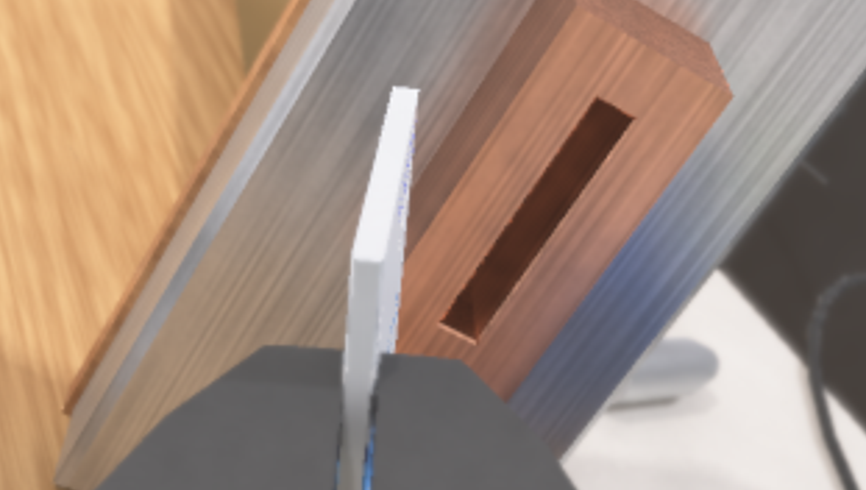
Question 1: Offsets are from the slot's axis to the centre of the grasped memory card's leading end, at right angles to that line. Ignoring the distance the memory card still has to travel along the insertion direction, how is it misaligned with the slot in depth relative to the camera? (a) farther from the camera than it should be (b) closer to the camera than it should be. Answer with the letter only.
b
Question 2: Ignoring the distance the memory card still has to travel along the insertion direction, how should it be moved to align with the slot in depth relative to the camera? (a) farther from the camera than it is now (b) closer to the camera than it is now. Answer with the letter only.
a
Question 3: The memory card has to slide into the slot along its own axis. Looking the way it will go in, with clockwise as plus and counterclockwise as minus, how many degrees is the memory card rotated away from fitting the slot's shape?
-26°
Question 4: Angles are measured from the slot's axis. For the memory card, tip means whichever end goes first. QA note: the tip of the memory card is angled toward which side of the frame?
Right
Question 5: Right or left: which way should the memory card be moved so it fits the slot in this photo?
right
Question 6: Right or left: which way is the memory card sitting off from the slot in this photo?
left
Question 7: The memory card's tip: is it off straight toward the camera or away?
Away, by 4°.
